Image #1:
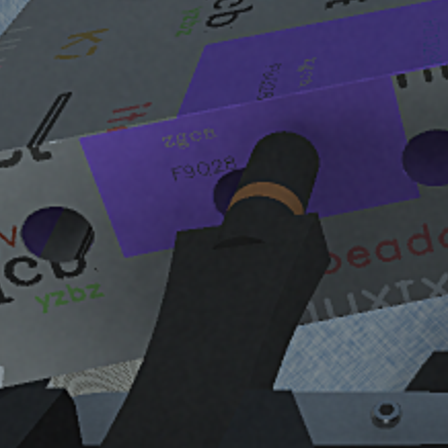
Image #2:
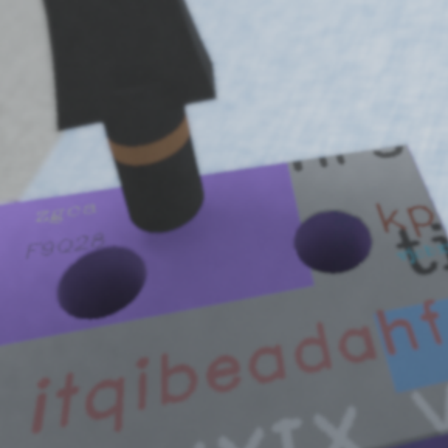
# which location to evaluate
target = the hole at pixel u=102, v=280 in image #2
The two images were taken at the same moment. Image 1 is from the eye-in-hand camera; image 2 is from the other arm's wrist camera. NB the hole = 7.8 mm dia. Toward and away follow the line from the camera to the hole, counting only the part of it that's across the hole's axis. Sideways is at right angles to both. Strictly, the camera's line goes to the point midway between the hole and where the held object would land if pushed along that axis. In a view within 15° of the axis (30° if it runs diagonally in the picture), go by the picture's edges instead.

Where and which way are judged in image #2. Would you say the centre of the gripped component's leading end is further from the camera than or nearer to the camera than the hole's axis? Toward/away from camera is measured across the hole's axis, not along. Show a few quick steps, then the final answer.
Image #2: tip at (167, 205), hole at (102, 280)
Image #1: tip at (286, 158), hole at (248, 197)
Let g be the gap along the axis, d the offset away from image #2's camera, and s the offset to the right in image #2
s ≈ 6.8 mm
In image #2 it looks 4.9 mm out along the axis: 0.67 g + 0.74 d - 0.05 s = 4.9
In image #1 it looks -4.5 mm out along the axis: 0.63 g - 0.65 d - 0.43 s = -4.5
Solving: g = 2.5 mm, d = 4.8 mm
=> further
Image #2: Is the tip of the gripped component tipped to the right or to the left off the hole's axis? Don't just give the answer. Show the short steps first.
Tip at (167, 205)
20 mm back along its center line: (124, 37)
If it were straight, that would be at (148, 36)
The difference has a component of 23.2 px to the left
At about 11.92 px/mm, that's 23.2 / 11.92 = 1.9 mm
Its back end leans asin(1.9 / 20) = 5° that way, so its tip points to the right
=> right
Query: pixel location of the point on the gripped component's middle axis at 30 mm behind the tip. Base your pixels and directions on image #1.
(202, 391)
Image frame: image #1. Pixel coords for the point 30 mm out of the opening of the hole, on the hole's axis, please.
(191, 430)
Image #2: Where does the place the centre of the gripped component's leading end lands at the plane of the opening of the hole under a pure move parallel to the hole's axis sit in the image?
(169, 222)
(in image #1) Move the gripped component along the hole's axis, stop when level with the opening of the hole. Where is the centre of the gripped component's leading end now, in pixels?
(288, 145)
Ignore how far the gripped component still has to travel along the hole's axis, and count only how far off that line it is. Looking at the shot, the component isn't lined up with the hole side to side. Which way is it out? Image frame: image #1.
Right
